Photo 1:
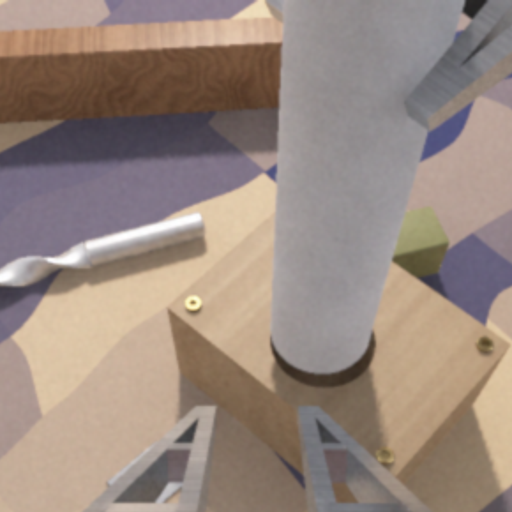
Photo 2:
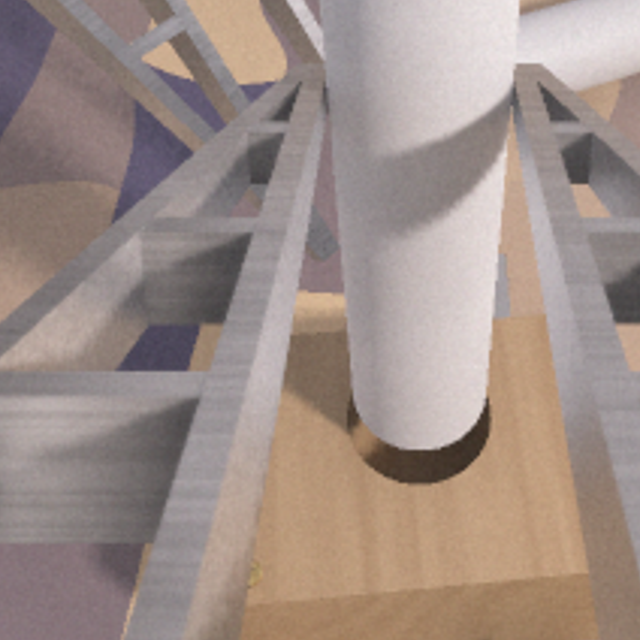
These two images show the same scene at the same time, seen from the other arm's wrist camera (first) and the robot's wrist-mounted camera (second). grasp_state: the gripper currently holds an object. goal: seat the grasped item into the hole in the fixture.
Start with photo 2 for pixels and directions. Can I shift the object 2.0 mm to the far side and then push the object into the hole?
Not yet. That move goes the wrong way. Shift the object 2.0 mm to the near side. Then slide it straight in.
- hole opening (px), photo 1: [322, 340]
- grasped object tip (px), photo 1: [320, 329]
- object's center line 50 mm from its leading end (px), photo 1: [340, 204]
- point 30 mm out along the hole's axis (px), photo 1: [333, 278]
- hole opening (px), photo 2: [419, 415]
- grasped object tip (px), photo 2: [419, 387]
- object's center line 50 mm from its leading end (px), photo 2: [419, 244]
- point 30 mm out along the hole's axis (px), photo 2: [419, 339]
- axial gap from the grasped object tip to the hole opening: 8.1 mm
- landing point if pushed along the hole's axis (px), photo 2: [419, 406]
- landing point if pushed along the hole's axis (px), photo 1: [317, 344]

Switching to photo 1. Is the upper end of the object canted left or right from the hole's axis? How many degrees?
0°
